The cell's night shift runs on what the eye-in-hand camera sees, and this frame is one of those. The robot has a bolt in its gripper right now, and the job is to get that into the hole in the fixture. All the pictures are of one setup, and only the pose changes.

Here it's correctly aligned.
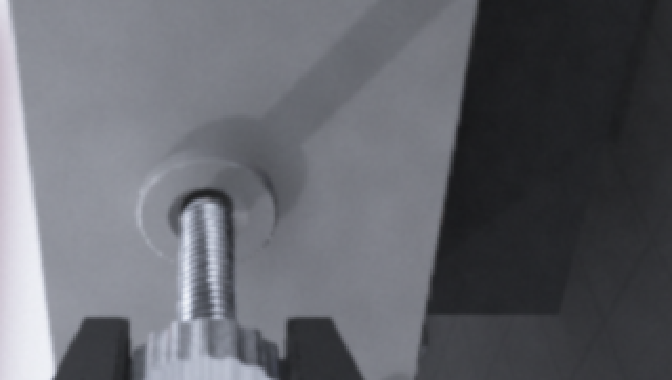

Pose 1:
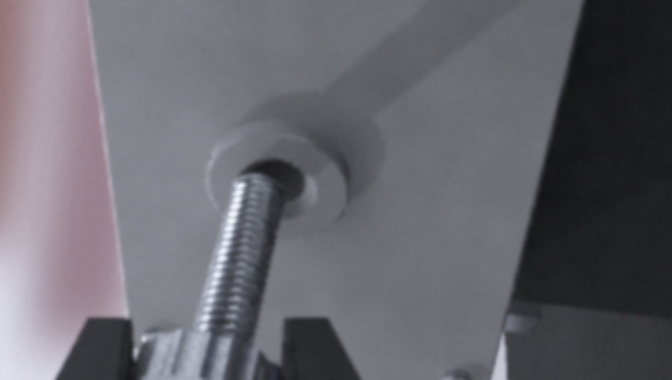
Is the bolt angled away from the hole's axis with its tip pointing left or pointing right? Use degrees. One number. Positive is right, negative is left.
2
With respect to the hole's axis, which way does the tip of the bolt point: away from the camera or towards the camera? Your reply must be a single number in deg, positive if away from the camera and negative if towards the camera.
-8
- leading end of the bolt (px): (259, 190)
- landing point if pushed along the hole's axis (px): (260, 187)

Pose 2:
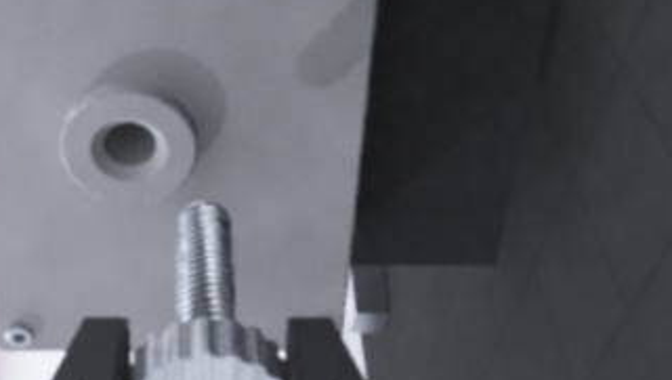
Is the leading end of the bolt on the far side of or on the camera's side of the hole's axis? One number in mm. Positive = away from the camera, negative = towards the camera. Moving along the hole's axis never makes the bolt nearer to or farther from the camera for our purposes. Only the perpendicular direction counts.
7
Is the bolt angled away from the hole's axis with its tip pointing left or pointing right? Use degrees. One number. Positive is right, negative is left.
-1
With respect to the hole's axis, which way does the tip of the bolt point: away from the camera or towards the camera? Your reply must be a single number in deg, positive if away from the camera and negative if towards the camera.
1
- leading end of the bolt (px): (204, 220)
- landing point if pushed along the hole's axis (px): (204, 190)

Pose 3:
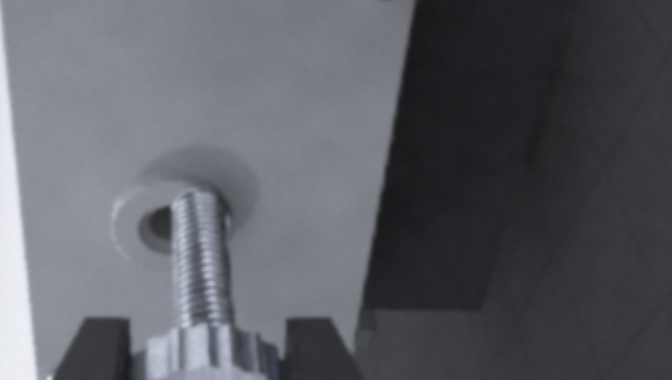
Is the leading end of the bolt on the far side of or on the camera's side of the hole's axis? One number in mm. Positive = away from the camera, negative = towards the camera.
-18
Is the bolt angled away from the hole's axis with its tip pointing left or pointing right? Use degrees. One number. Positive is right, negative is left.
-1
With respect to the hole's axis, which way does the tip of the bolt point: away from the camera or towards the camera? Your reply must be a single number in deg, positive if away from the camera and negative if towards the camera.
-3
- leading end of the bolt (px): (199, 205)
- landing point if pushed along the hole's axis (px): (198, 148)

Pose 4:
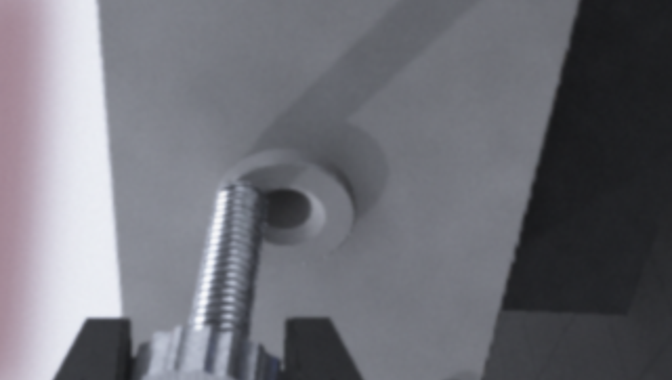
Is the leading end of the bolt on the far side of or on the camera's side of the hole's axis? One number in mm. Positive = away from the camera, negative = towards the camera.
-4
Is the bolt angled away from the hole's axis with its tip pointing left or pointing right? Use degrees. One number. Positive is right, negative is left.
6
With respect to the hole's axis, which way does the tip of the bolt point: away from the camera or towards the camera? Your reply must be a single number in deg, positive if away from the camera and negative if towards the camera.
-5
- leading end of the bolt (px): (242, 198)
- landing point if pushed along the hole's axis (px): (242, 195)

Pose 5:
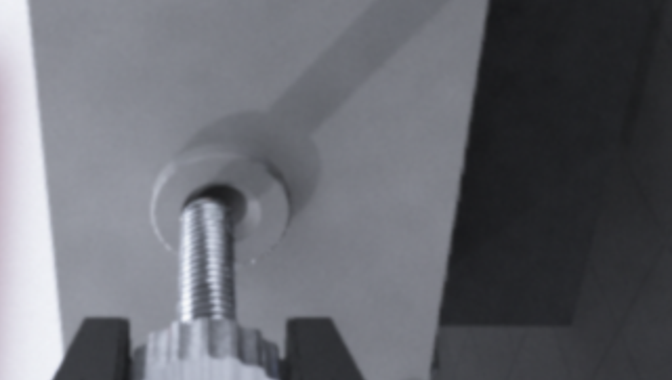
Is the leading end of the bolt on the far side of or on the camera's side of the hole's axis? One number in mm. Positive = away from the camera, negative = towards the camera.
0
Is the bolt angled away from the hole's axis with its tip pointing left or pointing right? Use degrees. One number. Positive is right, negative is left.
0
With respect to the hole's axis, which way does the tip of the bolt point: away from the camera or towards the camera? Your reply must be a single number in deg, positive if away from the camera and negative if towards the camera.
-3
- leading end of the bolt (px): (207, 218)
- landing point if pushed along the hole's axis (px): (207, 216)

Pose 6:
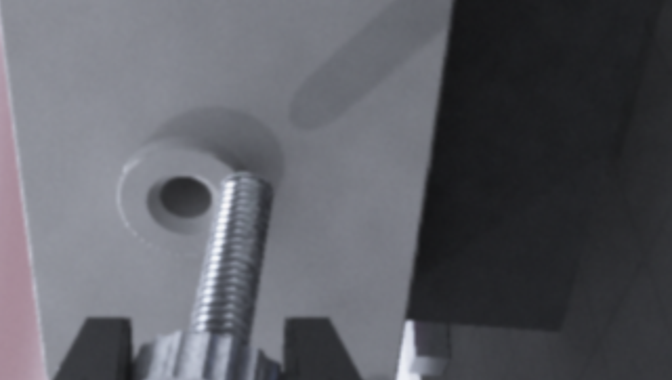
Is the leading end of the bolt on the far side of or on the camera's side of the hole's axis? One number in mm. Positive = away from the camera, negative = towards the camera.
-7
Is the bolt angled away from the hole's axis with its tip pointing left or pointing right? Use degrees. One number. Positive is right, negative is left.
3
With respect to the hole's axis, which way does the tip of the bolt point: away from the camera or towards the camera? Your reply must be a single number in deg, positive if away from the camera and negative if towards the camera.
-14
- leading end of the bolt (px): (247, 188)
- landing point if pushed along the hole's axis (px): (249, 176)
